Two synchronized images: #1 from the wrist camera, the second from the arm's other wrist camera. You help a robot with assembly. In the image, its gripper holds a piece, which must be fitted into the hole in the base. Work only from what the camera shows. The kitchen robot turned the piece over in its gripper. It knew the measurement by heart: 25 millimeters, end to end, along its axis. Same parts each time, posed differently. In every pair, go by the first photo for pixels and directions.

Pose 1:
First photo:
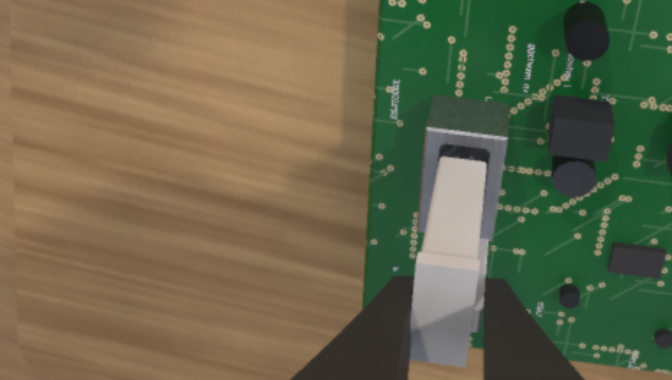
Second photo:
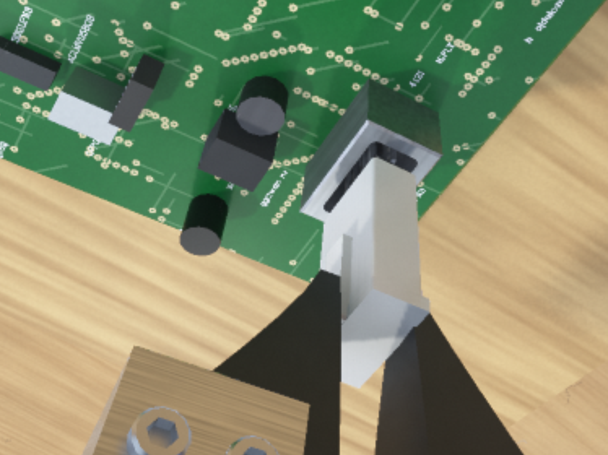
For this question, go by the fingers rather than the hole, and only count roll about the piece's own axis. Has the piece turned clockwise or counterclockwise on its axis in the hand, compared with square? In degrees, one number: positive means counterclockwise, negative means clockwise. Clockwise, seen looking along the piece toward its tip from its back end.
-5

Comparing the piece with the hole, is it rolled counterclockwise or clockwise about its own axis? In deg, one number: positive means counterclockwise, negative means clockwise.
0

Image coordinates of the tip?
(458, 198)

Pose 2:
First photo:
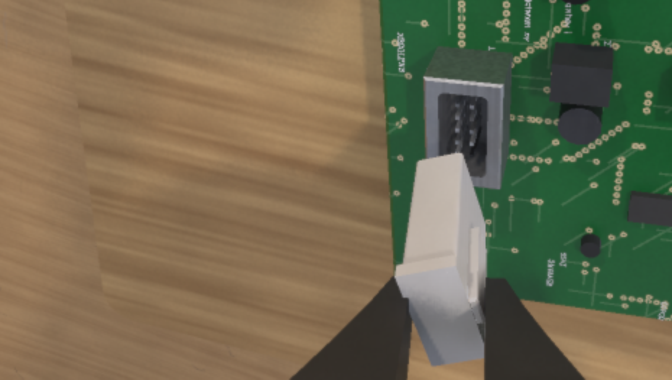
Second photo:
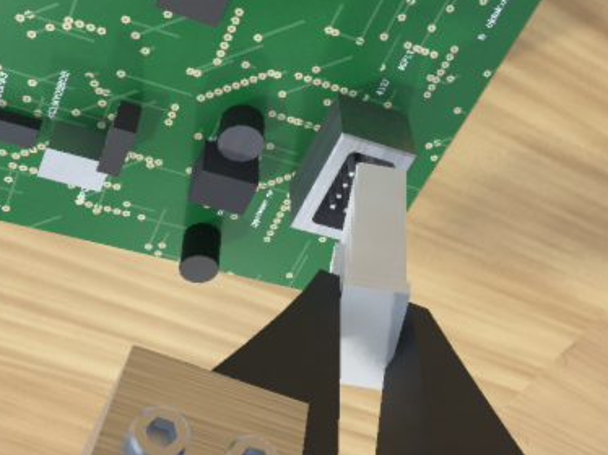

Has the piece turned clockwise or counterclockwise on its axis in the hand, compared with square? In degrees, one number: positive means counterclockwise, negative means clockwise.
15

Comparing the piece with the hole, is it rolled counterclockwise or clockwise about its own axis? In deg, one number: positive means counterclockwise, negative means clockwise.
15

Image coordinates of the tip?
(452, 193)
